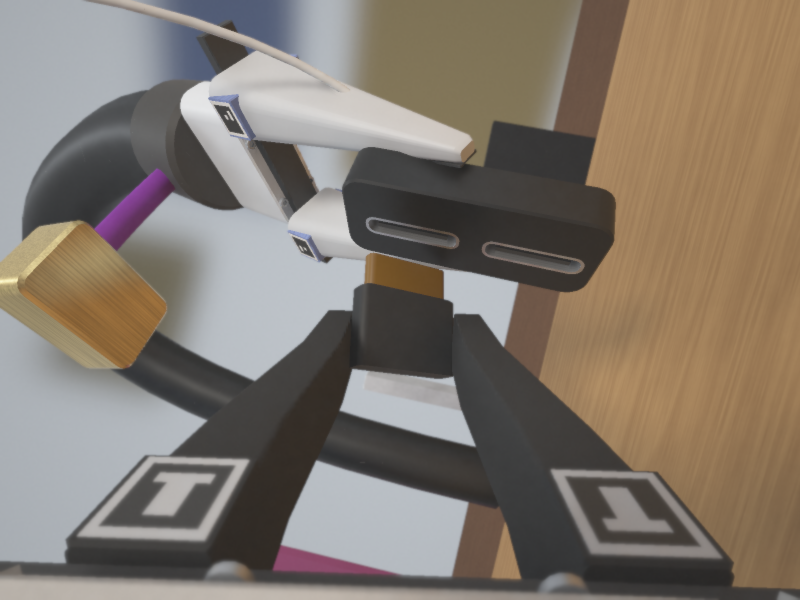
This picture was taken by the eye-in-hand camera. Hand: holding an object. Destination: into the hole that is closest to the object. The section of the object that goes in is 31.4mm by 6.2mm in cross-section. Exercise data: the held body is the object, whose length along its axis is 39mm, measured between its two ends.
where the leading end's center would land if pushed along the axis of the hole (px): (411, 248)
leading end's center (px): (406, 264)

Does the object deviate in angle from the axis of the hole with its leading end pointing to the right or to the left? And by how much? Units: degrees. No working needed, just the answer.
15.3 degrees left

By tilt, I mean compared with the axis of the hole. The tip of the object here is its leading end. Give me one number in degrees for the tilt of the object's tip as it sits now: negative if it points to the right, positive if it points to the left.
+15.3°
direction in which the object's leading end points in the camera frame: [0.03, -0.95, 0.31]

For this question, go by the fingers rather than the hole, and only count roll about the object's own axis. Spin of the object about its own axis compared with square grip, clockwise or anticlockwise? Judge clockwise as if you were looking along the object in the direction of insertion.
clockwise
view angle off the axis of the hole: 52.3 degrees
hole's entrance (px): (411, 233)
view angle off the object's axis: 67.3 degrees
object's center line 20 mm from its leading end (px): (404, 317)

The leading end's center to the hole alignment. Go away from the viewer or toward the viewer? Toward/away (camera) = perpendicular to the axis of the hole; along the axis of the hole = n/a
toward

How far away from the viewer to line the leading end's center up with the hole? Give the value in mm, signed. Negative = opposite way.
-8.7

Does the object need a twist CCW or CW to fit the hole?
It needs a 33.0° twist CCW.

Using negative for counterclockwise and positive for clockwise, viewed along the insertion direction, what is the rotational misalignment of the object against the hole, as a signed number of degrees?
+33.0°
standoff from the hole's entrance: 7.4 mm

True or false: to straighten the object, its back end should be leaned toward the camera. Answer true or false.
true

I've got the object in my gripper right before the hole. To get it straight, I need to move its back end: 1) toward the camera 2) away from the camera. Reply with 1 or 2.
1
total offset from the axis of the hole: 8.9 mm
